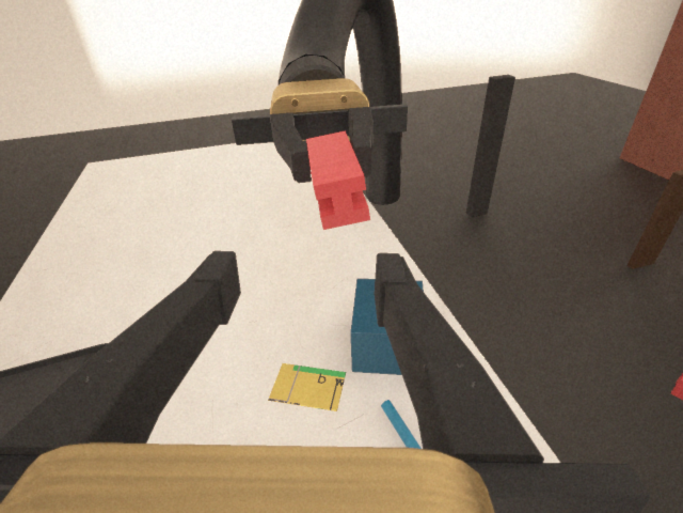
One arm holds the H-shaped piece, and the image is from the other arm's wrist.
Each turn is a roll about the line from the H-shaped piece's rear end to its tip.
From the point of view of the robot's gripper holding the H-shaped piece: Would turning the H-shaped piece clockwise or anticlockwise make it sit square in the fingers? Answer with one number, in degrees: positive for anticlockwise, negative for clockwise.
7
